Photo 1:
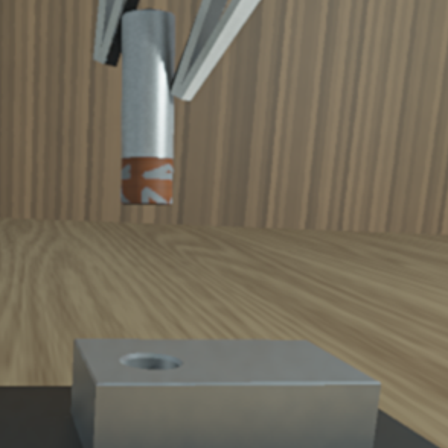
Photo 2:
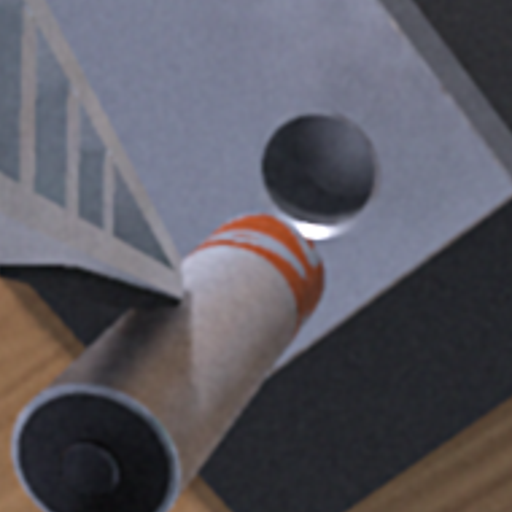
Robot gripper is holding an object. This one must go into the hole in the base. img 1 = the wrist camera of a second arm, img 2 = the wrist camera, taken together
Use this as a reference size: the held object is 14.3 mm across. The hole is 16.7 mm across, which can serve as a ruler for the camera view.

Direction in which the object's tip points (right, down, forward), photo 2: [0.07, -0.41, 0.91]
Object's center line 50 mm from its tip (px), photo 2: (93, 464)
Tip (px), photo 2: (265, 272)
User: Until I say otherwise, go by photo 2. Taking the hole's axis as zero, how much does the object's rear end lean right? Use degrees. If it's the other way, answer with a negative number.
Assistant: -3
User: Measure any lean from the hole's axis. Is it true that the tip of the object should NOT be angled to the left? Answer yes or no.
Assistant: no
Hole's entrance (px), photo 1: (151, 361)
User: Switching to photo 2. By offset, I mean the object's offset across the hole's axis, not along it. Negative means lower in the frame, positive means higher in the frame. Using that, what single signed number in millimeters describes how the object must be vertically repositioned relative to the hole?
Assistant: +3.0 mm
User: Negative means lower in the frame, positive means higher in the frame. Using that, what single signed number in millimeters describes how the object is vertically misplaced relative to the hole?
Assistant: -3.0 mm
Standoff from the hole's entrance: 45.4 mm
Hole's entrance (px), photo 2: (316, 173)
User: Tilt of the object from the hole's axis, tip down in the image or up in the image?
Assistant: Up
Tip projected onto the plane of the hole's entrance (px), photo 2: (338, 194)
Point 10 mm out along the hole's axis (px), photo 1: (153, 328)
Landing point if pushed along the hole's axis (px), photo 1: (137, 361)
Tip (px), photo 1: (146, 204)
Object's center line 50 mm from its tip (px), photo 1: (148, 15)
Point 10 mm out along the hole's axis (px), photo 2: (301, 186)
